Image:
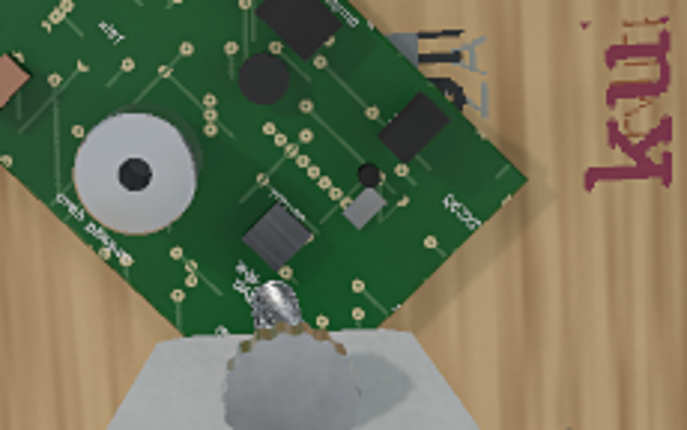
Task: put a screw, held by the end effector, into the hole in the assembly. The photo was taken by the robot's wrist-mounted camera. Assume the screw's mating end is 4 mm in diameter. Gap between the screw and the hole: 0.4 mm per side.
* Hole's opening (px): [134, 174]
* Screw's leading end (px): [274, 302]
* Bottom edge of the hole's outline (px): [135, 191]
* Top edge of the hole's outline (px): [134, 157]
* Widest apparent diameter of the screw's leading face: 47 px
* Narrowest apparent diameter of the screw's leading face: 45 px
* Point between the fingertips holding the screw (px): [284, 342]
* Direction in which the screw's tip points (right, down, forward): [-0.04, -0.19, 0.98]
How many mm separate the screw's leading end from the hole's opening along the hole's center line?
Can't tell exactly when looking along the axis: probably 74 to 96 mm. A side view would settle it.
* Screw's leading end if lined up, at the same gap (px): [45, 310]
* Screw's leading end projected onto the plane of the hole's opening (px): [272, 169]
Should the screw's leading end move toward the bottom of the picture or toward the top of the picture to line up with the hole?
Down
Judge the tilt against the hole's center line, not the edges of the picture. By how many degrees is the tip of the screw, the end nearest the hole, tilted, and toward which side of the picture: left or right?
3° to the left
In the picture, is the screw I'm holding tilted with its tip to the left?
Yes
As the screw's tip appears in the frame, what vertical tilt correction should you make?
Tip tilted down
